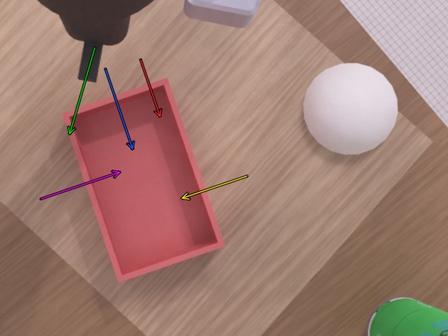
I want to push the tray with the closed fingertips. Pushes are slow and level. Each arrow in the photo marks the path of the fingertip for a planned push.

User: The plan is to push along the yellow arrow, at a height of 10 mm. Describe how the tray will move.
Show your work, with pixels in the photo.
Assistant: The push goes from [247, 176] to [182, 198].
In the photo, it goes mostly left.
The center of mass is at [142, 179].
The push's line passes below the center of mass.
Pushing left, below the center of mass, turns it clockwise.
Answer: It slides, and turns clockwise by about 15° (seen from above).
